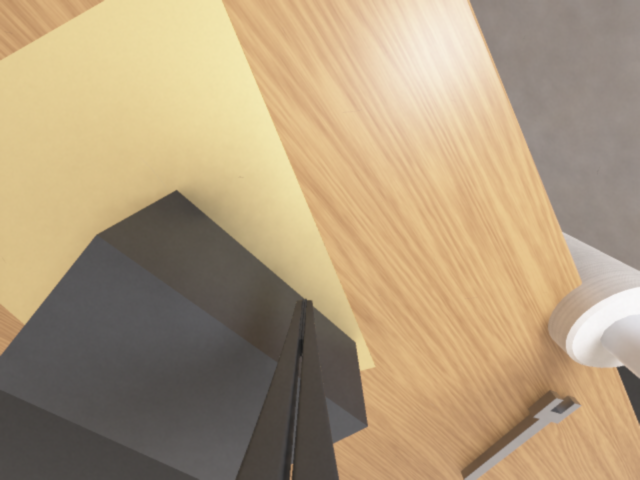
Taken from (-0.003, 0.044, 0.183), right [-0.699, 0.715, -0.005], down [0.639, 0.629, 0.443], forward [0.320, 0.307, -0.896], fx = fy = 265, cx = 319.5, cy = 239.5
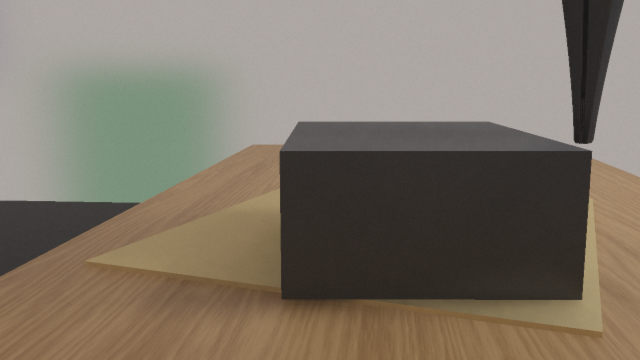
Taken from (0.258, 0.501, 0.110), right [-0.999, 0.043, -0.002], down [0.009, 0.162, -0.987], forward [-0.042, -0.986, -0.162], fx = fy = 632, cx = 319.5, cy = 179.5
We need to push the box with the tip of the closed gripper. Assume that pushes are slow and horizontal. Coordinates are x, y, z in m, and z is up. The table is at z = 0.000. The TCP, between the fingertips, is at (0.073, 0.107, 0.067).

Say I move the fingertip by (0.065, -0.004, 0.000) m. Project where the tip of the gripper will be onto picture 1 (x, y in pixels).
(230, 361)

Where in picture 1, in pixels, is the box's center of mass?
(206, 357)

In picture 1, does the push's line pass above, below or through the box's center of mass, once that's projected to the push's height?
Through it

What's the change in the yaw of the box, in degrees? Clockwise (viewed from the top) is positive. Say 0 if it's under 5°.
0
